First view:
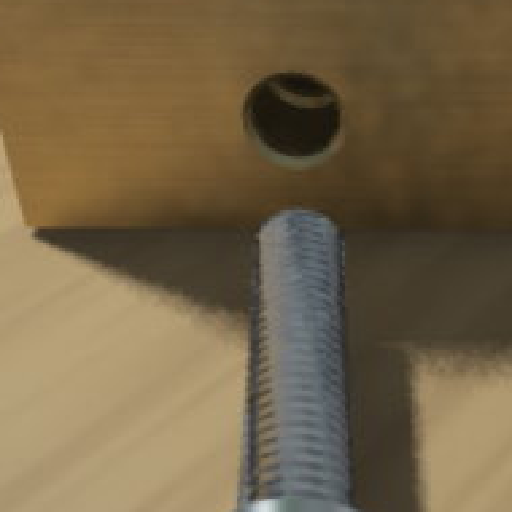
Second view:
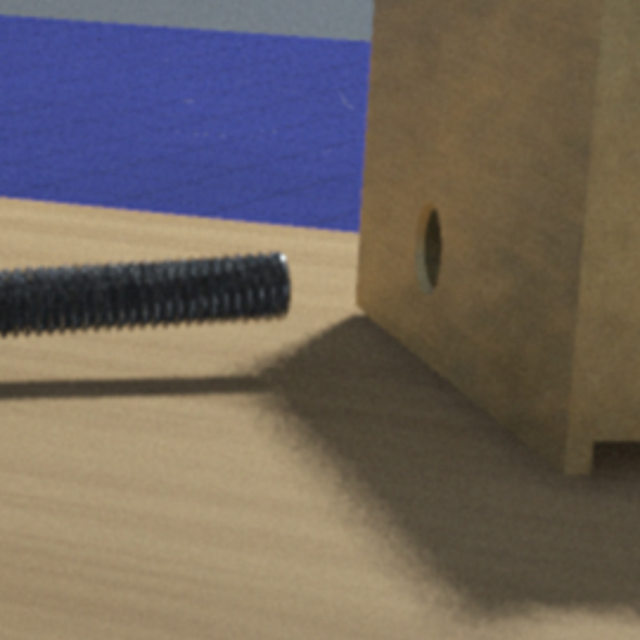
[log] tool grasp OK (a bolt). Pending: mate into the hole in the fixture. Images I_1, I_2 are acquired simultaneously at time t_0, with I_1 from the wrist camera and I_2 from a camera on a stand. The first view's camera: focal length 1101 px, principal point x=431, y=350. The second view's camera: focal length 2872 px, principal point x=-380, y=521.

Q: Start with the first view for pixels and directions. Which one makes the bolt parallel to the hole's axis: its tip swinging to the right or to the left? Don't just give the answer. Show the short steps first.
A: Tip at x=299, y=244
30 mm back along its center line: x=296, y=435
If it were straight, that would be at x=268, y=427
The difference has a component of 29.8 px to the right
At about 11.17 px/mm, that's 29.8 / 11.17 = 2.7 mm
Its back end leans asin(2.7 / 30) = 5° that way, so its tip points to the left
Answer: right
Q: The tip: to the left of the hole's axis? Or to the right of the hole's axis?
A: right
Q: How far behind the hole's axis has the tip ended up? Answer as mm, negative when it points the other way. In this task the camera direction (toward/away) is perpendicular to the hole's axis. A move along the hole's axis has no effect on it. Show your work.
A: The first view: tip at x=299, y=244, hole at x=294, y=121
The second view: tip at x=281, y=286, hole at x=428, y=248
Let g be the gap along the axis, d the offset away from the first view's camera, and s the offset to the right in the first view
s ≈ 3.3 mm
In the first view it looks 12.9 mm out along the axis: 0.46 g + 0.89 d - 0.02 s = 12.9
In the second view it looks 19.3 mm out along the axis: 0.96 g + 0.11 d - 0.25 s = 19.3
Solving: g = 20.5 mm, d = 4.0 mm
Answer: 4.0
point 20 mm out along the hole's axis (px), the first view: x=276, y=206
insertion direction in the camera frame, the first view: [0.00, -0.62, 0.78]
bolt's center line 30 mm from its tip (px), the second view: x=65, y=299
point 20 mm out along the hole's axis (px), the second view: x=282, y=249
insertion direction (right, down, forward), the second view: [1.00, -0.01, 0.00]
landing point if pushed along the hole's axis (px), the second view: x=430, y=284
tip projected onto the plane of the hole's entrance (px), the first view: x=315, y=155
